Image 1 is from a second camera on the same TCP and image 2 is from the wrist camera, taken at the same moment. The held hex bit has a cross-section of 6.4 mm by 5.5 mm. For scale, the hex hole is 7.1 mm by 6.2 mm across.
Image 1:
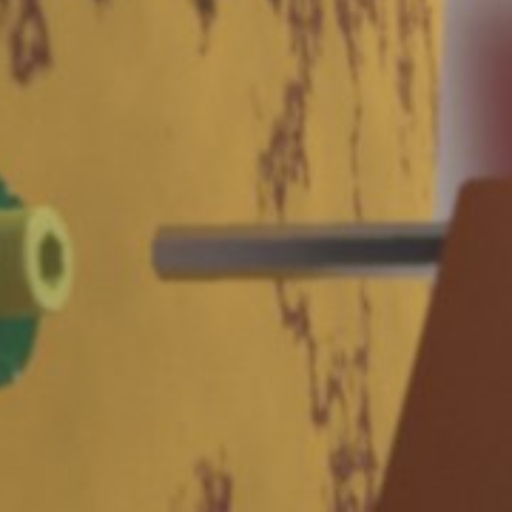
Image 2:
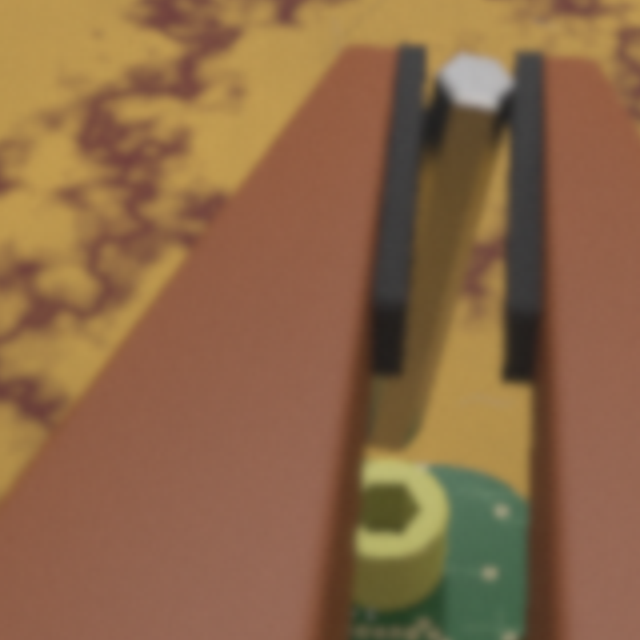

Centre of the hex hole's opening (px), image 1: [51, 260]
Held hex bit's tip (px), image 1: [156, 253]
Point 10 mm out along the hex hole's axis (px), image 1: [136, 255]
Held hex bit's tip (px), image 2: [386, 429]
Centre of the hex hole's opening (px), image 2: [386, 507]
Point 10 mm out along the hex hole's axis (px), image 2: [387, 445]
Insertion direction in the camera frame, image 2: [-0.04, 0.72, 0.70]
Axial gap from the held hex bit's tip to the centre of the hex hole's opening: 12.4 mm
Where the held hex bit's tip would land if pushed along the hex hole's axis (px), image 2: [385, 507]
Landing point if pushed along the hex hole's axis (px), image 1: [51, 260]
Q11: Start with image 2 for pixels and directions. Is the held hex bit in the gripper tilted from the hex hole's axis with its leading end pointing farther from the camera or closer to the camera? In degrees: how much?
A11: 1° closer
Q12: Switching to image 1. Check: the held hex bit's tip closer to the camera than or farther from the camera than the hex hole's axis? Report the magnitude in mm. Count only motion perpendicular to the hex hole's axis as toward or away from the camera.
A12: 0.0 mm
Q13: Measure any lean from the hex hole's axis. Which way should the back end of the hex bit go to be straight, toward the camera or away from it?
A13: Toward the camera, by 8°.
